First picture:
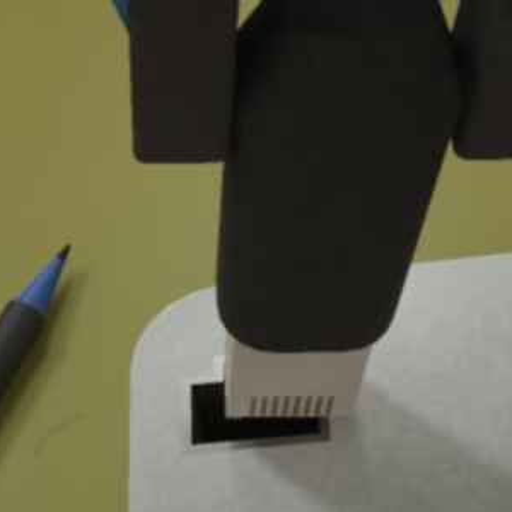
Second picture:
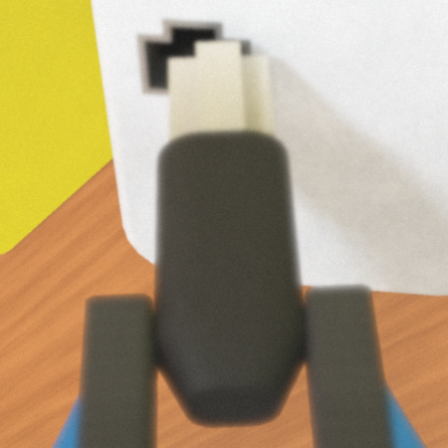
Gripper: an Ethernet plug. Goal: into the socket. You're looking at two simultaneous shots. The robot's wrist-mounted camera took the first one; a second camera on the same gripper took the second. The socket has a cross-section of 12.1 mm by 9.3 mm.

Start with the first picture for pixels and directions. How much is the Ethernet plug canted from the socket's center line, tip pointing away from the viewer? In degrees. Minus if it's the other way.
+6
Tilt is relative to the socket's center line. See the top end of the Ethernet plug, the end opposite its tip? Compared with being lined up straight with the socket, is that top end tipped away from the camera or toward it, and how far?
Toward the camera, 6 degrees.
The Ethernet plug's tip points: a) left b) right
a
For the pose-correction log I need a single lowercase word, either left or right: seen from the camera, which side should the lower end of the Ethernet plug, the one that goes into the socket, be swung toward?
right
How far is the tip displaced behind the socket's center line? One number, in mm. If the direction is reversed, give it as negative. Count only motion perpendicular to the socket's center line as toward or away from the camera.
0
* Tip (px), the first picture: (287, 386)
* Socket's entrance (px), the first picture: (253, 408)
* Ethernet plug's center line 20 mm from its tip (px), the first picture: (310, 257)
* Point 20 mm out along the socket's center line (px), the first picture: (230, 270)
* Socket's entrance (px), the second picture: (194, 67)
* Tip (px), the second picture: (219, 77)
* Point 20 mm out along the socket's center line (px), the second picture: (167, 174)
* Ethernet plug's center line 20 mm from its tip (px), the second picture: (224, 200)
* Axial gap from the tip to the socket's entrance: 2 mm
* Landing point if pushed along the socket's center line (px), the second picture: (222, 66)
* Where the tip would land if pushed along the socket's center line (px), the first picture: (288, 401)
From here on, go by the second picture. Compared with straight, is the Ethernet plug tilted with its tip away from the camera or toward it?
It's tilted with its tip toward the camera.
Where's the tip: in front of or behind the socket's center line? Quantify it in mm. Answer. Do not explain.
1 mm in front
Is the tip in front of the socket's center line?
Yes
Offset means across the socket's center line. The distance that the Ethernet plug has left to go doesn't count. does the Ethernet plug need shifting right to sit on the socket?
no
